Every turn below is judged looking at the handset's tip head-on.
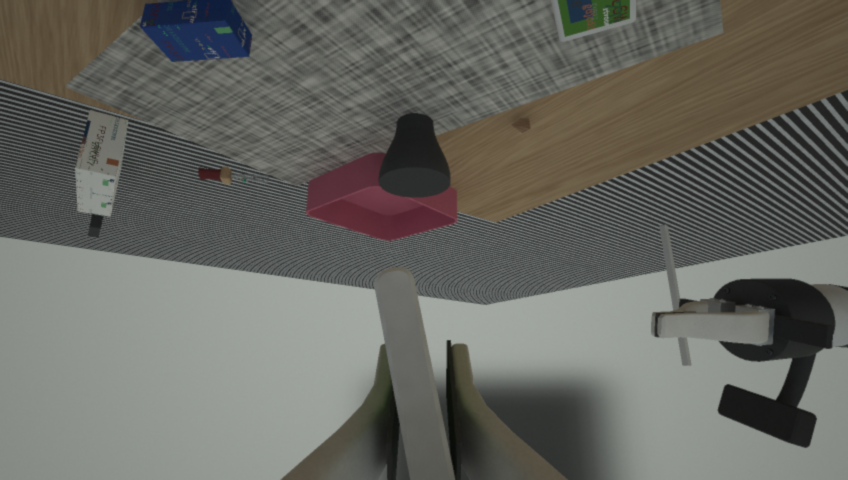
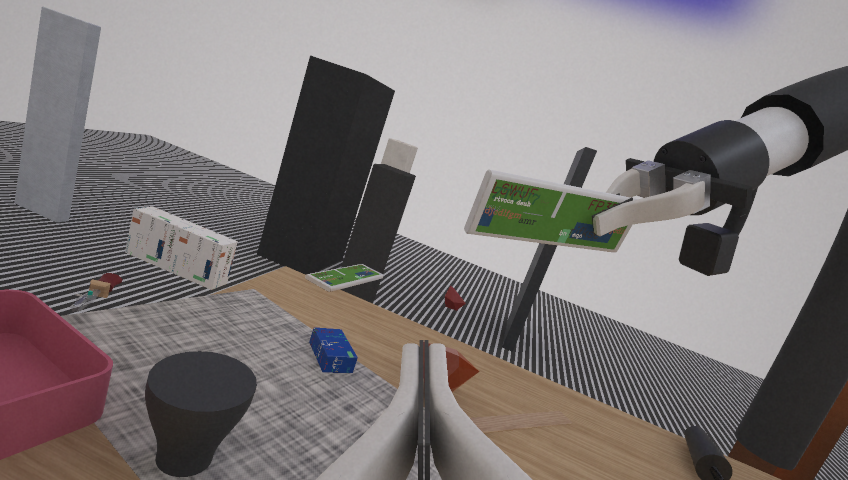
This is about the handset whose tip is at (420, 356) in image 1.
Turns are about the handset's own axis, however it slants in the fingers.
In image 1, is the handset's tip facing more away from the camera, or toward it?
away
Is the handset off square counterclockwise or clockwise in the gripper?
clockwise
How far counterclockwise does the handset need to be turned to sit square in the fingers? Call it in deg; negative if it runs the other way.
12
